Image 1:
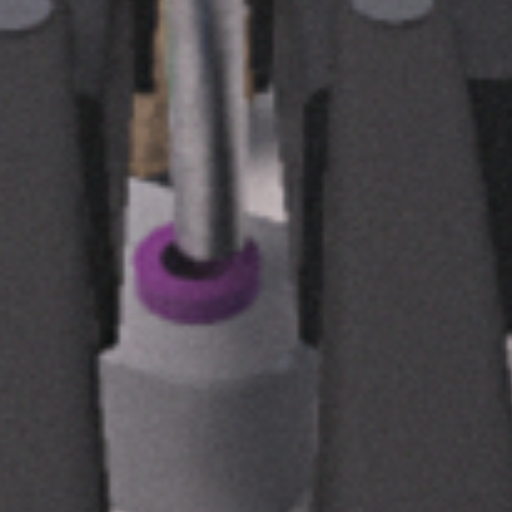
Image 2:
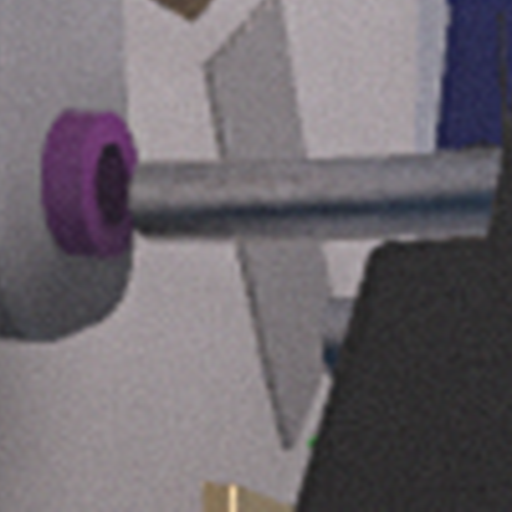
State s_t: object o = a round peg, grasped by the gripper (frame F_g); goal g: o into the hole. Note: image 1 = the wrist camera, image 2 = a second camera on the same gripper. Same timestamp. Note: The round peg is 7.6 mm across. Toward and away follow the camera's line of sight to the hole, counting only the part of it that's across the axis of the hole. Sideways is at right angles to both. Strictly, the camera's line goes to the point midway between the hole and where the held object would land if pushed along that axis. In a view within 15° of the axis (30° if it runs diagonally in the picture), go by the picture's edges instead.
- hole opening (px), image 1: (196, 257)
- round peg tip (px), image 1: (211, 237)
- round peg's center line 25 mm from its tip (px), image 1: (204, 38)
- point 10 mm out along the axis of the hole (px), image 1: (194, 186)
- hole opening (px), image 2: (112, 185)
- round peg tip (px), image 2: (146, 201)
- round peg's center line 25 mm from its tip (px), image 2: (424, 195)
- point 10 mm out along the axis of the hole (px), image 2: (218, 189)
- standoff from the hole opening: 2.9 mm
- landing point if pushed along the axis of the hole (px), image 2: (116, 199)
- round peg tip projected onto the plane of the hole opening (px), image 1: (211, 257)

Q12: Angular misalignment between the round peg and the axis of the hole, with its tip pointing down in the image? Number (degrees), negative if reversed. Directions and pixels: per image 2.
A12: 2

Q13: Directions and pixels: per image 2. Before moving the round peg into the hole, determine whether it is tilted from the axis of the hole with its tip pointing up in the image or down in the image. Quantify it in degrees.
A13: down, 2°
